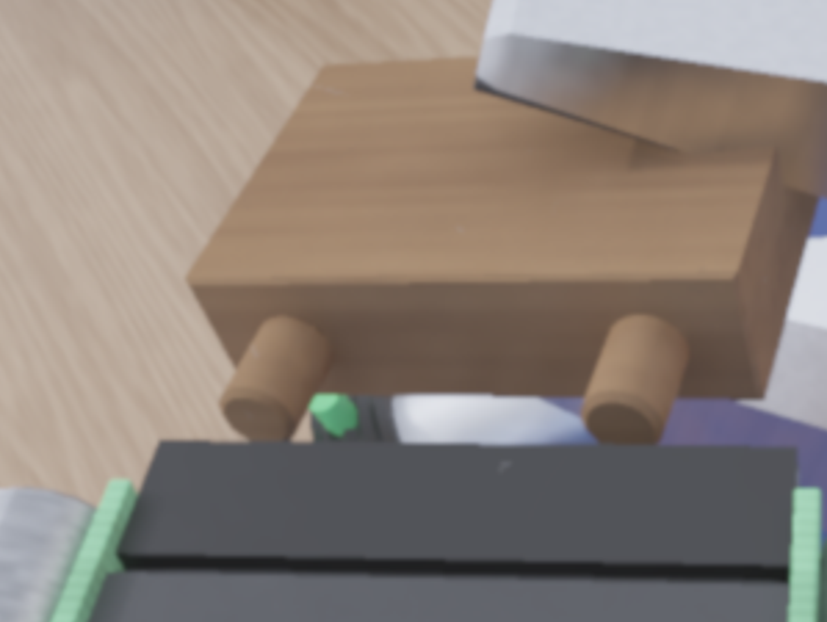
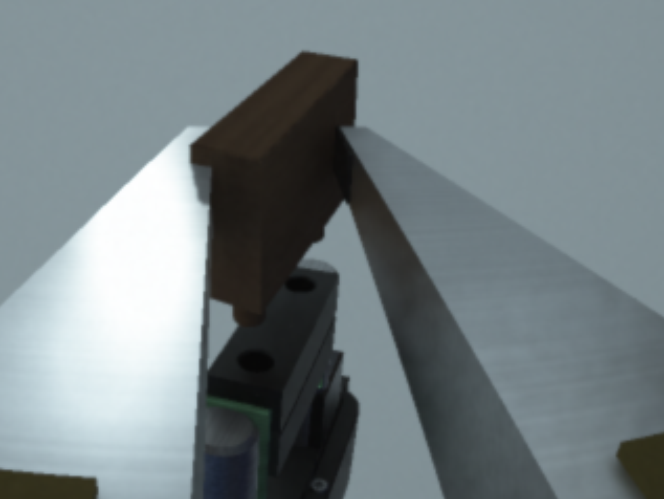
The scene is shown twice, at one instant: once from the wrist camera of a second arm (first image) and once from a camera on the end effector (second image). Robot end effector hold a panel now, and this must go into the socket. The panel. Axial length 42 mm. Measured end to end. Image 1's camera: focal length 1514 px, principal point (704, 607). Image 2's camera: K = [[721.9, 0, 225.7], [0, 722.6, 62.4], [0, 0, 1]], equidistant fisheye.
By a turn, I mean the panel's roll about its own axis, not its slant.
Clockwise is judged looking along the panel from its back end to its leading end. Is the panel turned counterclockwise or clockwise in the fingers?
clockwise
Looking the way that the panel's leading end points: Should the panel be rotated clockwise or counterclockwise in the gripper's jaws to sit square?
counterclockwise
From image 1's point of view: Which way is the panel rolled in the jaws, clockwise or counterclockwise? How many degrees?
counterclockwise, 28 deg
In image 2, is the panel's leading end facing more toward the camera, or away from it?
away
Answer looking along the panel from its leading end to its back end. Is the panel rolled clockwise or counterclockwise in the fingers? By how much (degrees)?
counterclockwise, 28 deg
